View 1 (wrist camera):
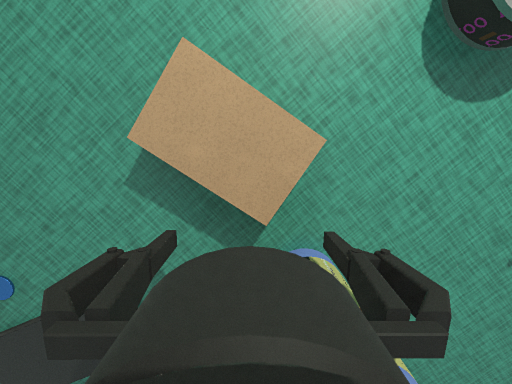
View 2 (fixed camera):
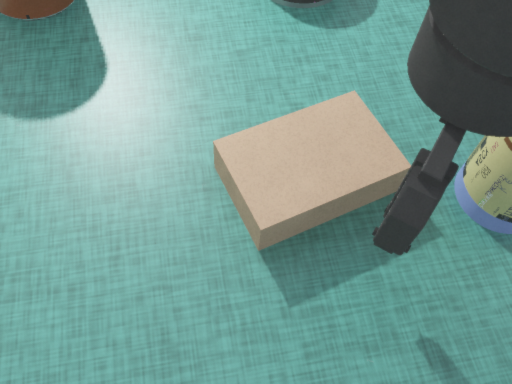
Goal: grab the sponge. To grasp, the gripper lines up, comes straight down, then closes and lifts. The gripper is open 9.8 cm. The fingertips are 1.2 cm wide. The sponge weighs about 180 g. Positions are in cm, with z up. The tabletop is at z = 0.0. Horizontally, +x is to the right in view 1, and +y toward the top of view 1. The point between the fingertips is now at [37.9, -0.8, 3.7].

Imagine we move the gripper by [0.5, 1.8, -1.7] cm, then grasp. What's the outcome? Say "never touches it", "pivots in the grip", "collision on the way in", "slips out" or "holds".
slips out

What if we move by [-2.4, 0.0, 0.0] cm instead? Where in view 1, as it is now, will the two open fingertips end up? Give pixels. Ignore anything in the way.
[140, 238] and [288, 239]

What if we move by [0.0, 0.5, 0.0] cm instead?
[176, 231] and [323, 232]

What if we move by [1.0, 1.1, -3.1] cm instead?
[201, 209] and [325, 210]

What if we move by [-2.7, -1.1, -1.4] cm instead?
[147, 244] and [280, 245]
